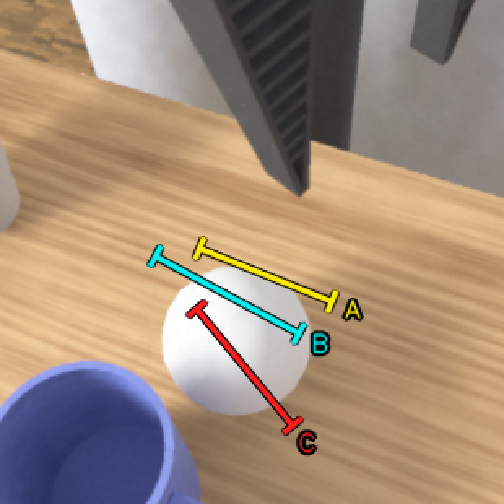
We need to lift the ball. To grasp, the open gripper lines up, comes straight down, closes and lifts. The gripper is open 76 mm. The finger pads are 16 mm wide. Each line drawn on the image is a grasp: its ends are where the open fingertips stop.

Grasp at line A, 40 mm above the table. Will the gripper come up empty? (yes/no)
yes
